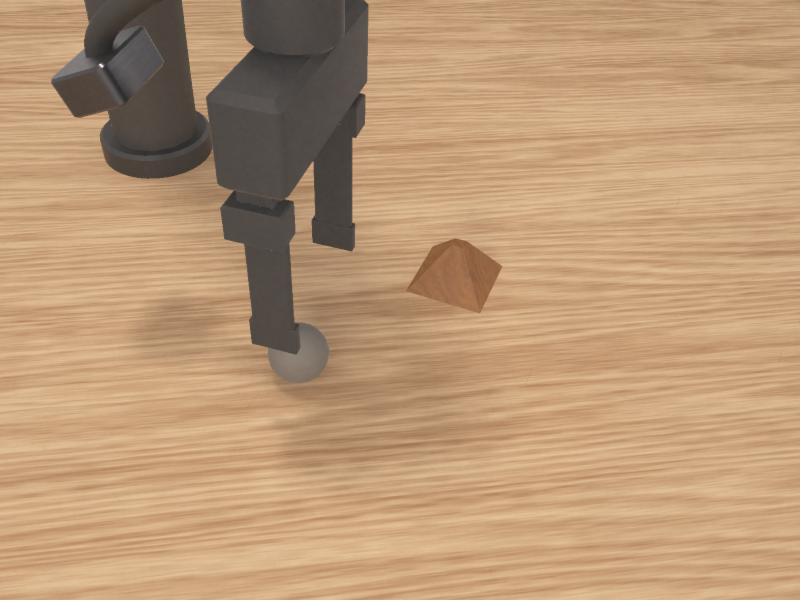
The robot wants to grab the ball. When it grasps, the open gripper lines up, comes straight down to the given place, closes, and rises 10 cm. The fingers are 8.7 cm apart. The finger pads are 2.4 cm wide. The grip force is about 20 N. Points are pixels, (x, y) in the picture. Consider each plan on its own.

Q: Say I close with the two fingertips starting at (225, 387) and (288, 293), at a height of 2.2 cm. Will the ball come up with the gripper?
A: No

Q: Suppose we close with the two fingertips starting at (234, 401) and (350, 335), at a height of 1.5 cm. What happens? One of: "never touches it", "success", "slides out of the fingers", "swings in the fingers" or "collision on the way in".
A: success
